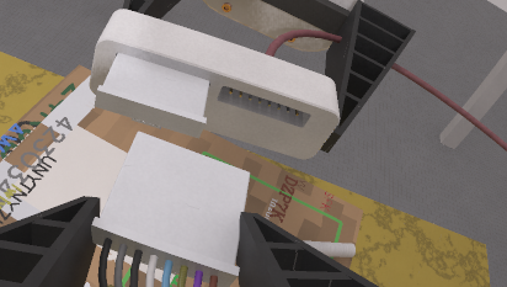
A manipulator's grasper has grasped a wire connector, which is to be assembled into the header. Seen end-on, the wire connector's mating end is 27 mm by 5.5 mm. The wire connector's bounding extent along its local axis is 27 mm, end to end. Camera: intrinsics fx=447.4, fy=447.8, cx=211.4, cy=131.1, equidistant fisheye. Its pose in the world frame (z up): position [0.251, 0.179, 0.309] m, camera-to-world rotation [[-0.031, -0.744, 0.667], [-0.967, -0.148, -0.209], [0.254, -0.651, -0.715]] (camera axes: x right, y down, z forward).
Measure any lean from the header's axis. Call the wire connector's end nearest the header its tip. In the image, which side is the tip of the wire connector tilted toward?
Right
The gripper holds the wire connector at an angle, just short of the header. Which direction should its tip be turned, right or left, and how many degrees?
Left, 4 degrees
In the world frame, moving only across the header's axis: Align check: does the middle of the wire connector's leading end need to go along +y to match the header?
no
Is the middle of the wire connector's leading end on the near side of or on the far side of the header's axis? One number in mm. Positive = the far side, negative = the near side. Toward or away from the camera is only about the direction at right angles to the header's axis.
-9.4
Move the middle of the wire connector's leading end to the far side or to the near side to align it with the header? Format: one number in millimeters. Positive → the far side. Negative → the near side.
+9.4
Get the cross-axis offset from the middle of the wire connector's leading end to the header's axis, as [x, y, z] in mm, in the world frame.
[-2.8, -18.3, -5.5]
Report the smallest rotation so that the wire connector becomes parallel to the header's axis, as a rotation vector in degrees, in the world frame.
[0, -4, 5]
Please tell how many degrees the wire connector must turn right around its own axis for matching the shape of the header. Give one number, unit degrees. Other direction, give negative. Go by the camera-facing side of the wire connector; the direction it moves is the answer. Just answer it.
0
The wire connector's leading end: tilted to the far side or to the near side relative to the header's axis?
far side
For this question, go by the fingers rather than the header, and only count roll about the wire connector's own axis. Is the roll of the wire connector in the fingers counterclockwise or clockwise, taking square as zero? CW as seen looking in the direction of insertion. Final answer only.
clockwise
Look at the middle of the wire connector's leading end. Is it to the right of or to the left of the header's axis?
left
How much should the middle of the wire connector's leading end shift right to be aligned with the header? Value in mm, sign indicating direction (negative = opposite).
+16.9
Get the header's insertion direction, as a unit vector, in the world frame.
[0.99, -0.15, -0.01]
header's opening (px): (264, 107)
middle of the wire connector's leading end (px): (191, 159)
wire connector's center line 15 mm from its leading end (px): (176, 209)
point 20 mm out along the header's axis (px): (262, 159)
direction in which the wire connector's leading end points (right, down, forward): [0.17, -0.64, 0.75]
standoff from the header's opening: 30.4 mm
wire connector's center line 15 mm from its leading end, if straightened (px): (181, 213)
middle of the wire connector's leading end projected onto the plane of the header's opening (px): (207, 75)
